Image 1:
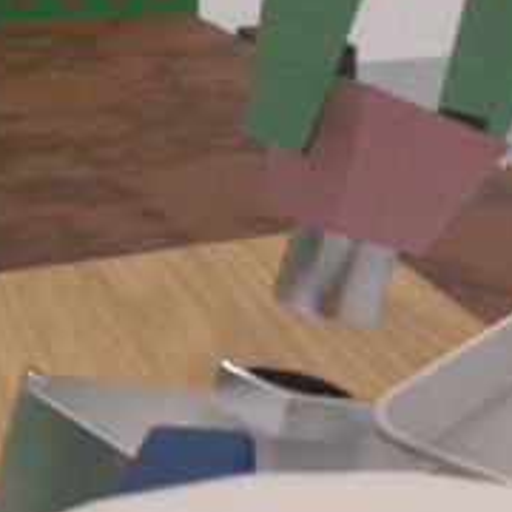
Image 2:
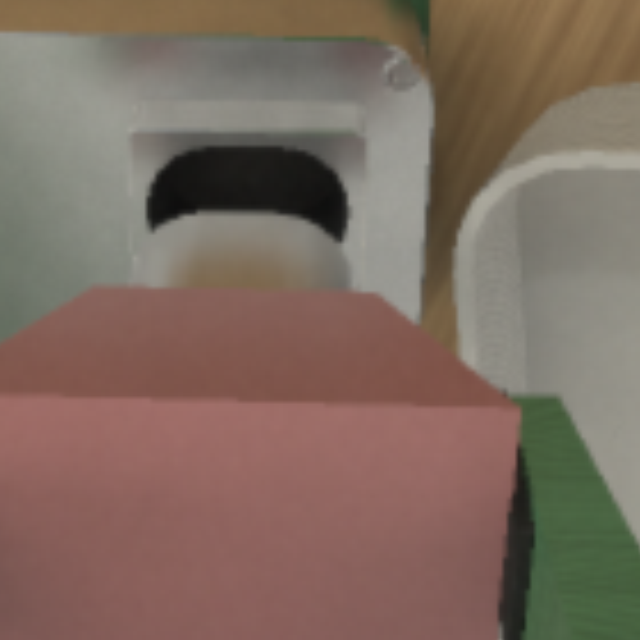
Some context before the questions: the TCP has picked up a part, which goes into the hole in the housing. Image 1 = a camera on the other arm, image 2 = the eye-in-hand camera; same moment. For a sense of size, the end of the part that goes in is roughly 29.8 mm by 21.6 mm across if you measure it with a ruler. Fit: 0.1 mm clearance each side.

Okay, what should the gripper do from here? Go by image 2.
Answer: It's lined up and straight, so slide it straight in.
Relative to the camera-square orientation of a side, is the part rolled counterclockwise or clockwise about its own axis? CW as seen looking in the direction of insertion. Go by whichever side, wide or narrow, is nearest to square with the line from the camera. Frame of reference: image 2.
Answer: counterclockwise
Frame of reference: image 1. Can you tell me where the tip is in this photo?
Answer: [323, 311]
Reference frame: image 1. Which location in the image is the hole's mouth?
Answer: [300, 382]
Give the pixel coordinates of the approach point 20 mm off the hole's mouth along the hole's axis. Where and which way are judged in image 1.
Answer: [324, 309]
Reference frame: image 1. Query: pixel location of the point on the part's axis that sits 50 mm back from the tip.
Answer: [383, 120]
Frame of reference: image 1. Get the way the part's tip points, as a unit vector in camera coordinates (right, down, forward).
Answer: [-0.31, 0.94, 0.15]
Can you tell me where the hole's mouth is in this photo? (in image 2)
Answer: [247, 213]
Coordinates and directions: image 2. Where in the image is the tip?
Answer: [241, 279]
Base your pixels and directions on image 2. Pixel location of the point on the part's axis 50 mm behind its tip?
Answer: [221, 522]
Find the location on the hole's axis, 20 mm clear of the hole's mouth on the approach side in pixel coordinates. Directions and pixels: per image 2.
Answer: [241, 282]
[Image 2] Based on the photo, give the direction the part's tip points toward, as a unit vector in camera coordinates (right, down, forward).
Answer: [0.06, -0.44, 0.90]
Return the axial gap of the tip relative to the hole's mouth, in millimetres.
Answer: 19.3 mm
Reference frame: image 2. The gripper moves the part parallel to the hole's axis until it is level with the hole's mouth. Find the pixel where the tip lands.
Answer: [247, 213]
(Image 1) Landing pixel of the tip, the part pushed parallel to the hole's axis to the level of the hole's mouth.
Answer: [300, 382]
